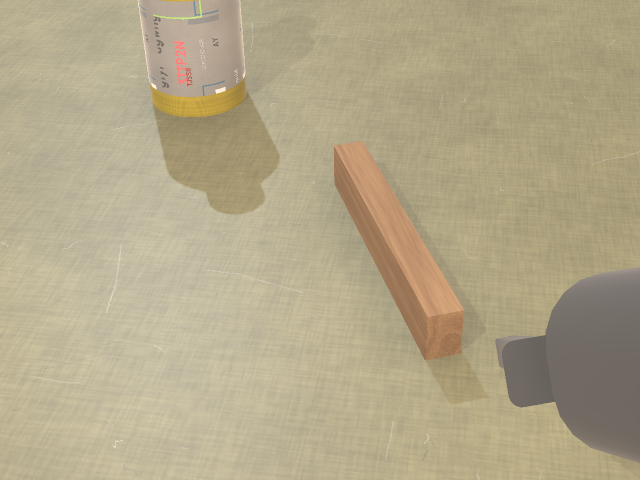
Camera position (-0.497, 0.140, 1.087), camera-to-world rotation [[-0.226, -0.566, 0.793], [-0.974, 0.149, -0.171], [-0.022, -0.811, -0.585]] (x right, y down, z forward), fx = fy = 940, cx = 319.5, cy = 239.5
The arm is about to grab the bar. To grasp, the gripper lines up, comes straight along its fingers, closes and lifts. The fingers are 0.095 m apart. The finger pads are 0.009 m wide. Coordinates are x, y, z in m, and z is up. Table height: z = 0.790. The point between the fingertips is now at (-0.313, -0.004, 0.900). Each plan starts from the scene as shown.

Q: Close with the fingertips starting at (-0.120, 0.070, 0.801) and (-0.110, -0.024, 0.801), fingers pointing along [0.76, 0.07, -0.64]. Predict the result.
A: It's held firmly, and lifts cleanly.

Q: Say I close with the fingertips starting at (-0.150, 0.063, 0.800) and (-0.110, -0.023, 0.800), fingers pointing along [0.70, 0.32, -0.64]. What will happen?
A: It's held firmly, and lifts cleanly.
